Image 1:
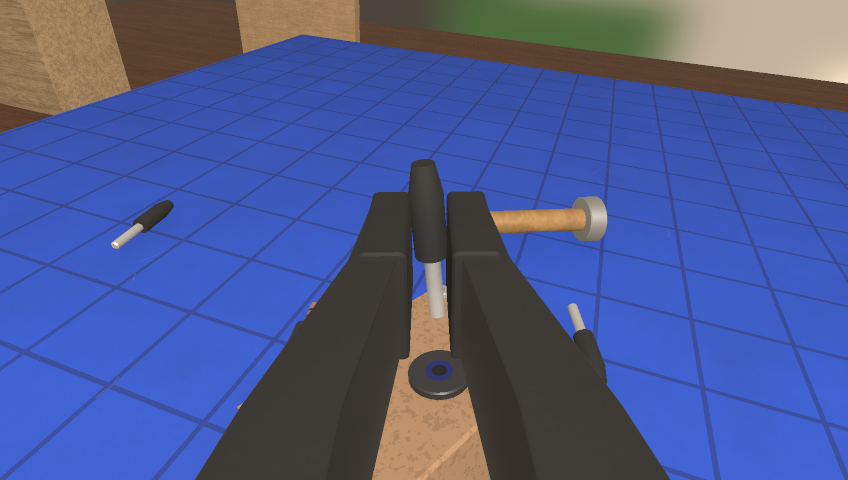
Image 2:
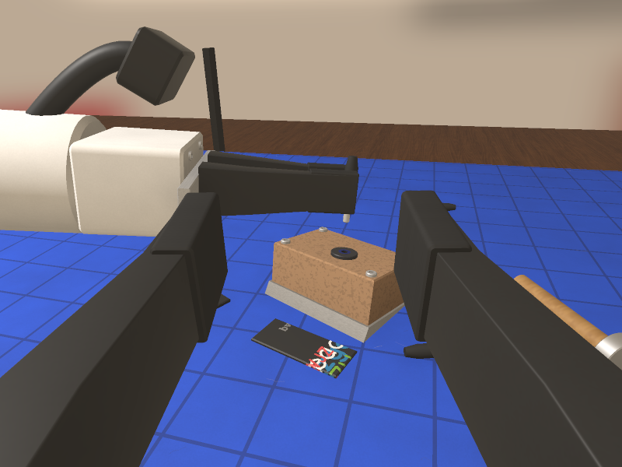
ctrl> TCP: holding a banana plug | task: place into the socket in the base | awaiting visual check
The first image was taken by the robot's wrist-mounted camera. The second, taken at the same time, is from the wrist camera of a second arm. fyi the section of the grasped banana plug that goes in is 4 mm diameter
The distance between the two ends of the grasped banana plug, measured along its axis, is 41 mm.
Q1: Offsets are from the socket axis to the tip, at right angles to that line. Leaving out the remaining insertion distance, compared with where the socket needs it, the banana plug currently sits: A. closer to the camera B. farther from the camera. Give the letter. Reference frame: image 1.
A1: A
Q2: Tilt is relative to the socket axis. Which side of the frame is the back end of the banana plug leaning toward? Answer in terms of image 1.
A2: Left
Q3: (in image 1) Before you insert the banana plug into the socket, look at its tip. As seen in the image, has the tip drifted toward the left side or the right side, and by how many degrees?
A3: The right side, 2 degrees
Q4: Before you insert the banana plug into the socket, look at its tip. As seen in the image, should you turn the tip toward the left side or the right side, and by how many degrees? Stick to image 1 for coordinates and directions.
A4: The left side, 2 degrees
